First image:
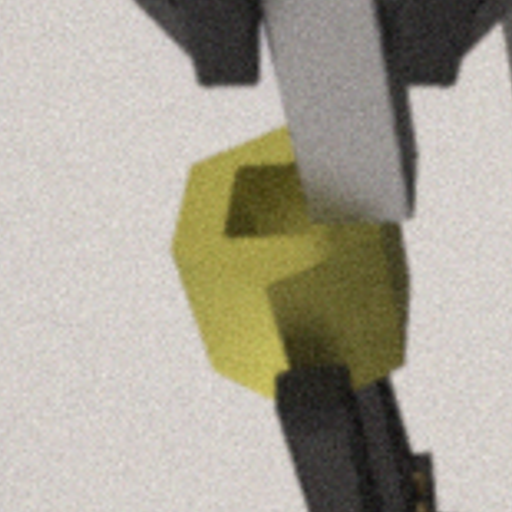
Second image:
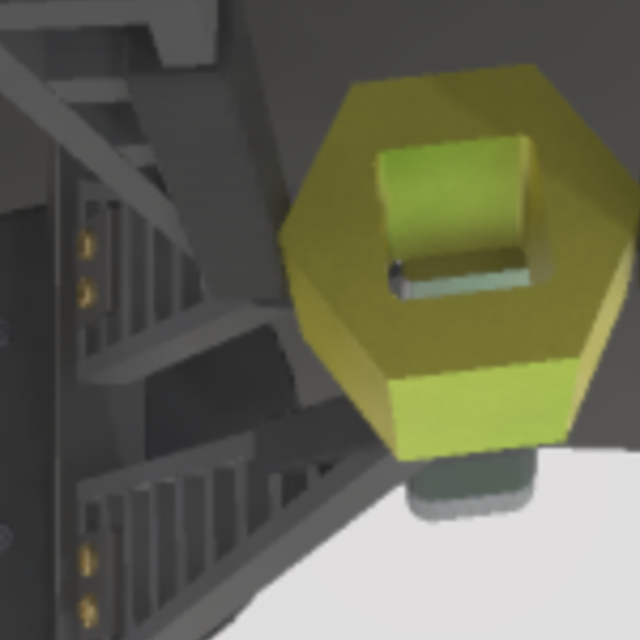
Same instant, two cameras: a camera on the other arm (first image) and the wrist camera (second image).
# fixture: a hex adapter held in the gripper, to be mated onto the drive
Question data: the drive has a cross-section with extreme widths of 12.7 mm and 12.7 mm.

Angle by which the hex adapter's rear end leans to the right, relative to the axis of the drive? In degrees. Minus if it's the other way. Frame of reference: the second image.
0.0
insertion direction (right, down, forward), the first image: [-0.16, -0.70, -0.70]
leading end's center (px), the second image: [464, 318]
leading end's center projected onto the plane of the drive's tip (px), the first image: [280, 197]
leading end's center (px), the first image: [280, 198]
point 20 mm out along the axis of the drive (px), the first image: [386, 295]
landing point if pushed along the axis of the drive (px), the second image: [464, 318]
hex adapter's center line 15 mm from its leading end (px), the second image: [463, 258]
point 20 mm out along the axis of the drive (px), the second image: [462, 121]
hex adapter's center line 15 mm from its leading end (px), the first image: [301, 280]
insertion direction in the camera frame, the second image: [0.01, 0.26, 0.97]
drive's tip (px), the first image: [365, 186]
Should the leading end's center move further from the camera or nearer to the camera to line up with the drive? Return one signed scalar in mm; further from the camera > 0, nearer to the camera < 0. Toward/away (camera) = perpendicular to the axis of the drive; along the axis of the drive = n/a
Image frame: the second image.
11
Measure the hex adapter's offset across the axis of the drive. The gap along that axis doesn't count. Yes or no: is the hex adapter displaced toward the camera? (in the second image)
Yes
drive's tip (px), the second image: [463, 214]
